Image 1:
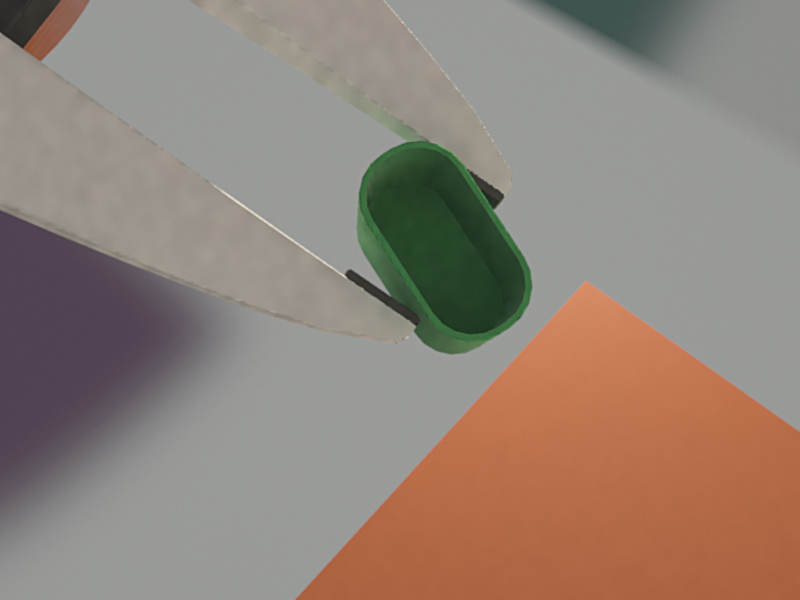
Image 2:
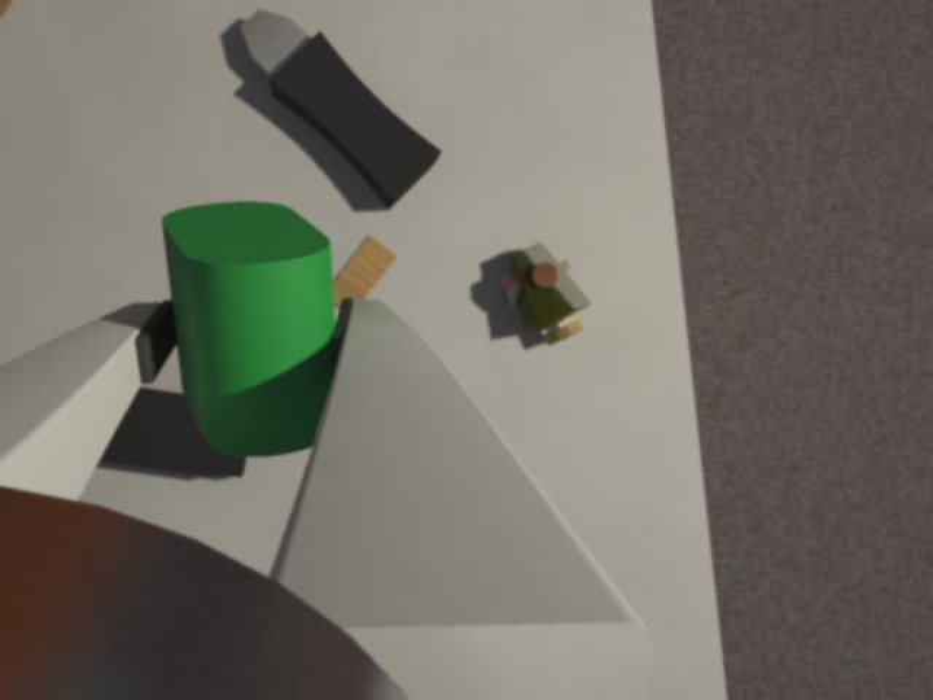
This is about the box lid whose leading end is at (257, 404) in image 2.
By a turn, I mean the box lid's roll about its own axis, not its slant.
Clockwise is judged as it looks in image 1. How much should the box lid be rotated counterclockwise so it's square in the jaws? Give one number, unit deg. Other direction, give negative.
+23
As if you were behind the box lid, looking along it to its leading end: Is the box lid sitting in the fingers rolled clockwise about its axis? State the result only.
no
